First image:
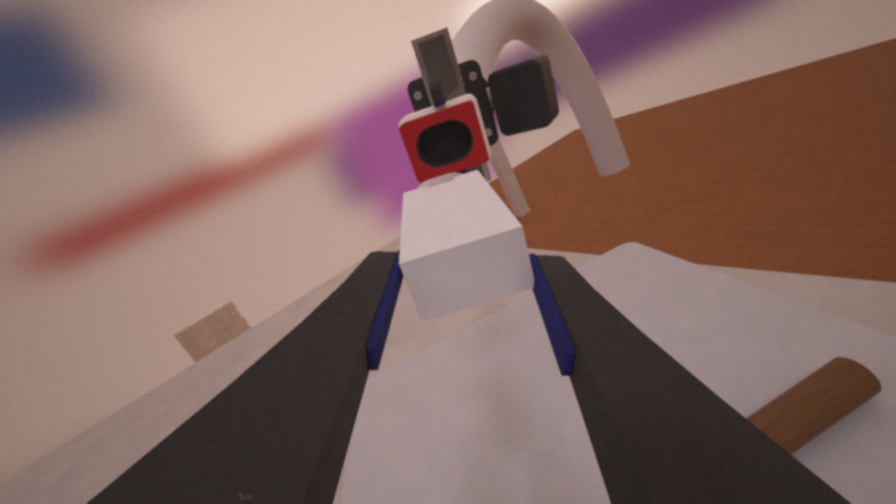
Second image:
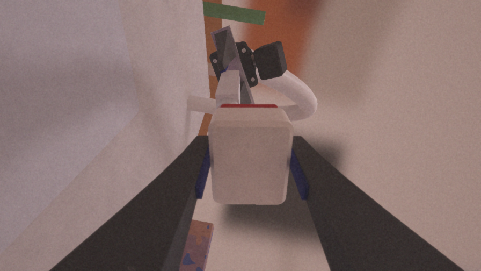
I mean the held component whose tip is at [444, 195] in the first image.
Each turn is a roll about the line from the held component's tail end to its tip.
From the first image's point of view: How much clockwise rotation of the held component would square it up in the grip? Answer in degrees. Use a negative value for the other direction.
17
